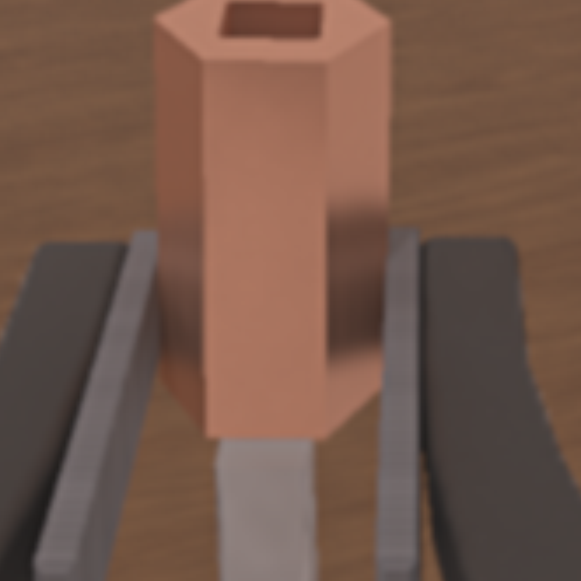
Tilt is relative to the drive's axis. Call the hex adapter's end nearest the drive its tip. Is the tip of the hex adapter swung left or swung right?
It's swung left.

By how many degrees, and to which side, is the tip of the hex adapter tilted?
2° to the left

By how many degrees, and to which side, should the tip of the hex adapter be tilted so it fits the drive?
2° to the right

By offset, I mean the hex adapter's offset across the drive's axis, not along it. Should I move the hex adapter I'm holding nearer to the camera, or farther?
I should move it farther.

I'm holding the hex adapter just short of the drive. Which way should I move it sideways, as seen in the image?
Left.
